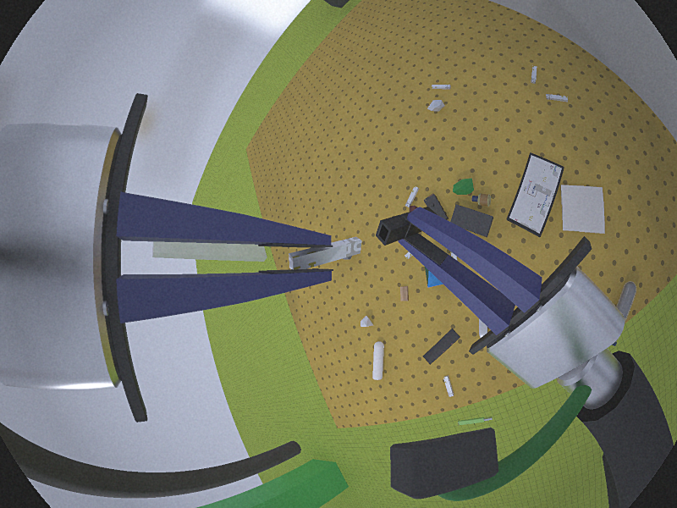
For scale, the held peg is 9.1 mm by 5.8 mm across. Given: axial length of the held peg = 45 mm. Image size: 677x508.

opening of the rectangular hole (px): (382, 233)
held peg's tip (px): (358, 244)
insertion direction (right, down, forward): [0.85, -0.29, 0.44]
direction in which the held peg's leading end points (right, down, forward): [0.84, -0.23, 0.49]
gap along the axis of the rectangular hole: 21 mm
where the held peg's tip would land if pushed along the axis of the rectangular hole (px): (383, 236)
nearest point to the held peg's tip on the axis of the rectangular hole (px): (357, 241)
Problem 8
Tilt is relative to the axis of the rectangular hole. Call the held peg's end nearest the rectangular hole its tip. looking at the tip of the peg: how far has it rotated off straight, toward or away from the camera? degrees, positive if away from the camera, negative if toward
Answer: +3°
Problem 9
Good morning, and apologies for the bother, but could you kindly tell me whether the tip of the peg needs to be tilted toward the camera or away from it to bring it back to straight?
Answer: Toward
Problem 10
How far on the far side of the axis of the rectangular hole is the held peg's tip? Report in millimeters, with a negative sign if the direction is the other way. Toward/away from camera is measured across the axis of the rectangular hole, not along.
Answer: 1
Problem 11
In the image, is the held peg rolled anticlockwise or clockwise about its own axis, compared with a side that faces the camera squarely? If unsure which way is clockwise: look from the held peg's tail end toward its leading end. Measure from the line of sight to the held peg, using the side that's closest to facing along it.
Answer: clockwise
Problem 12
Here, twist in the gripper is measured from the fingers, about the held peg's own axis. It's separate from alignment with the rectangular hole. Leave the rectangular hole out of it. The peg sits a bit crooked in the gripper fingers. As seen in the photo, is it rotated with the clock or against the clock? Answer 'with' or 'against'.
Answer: with
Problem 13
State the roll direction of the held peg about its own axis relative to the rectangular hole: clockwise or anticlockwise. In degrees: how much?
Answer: Unclear from this view: somewhere between 4° clockwise and 25° anticlockwise. I'd look again from closer, or from another side.
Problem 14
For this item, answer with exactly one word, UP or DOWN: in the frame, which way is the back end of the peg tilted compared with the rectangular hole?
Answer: UP
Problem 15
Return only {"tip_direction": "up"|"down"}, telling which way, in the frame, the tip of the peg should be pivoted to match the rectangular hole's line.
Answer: {"tip_direction": "up"}
